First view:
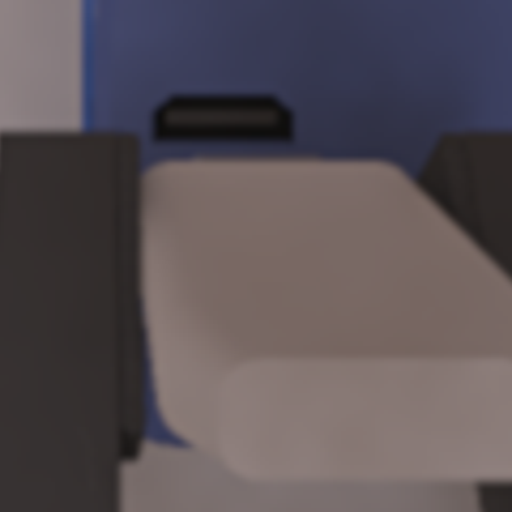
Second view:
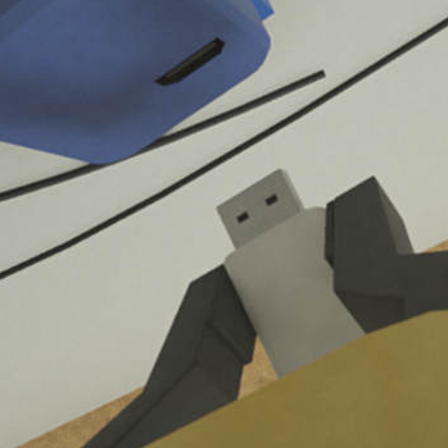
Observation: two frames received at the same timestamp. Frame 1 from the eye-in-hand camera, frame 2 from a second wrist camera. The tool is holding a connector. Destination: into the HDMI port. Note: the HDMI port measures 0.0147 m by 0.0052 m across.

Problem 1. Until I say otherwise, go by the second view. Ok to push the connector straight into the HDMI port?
Yes. It's lined up and straight, so slide it straight in.
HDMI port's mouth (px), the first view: (222, 118)
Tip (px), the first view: (257, 182)
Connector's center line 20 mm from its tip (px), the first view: (296, 256)
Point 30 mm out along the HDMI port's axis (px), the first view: (262, 193)
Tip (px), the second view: (252, 189)
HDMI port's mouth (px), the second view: (192, 64)
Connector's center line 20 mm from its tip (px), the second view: (301, 289)
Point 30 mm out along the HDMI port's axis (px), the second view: (261, 206)
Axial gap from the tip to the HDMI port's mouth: 26 mm
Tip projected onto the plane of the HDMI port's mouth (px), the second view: (192, 64)
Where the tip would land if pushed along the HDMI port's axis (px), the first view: (222, 118)
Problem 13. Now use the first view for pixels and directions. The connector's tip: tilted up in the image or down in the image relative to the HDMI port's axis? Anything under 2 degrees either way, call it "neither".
neither
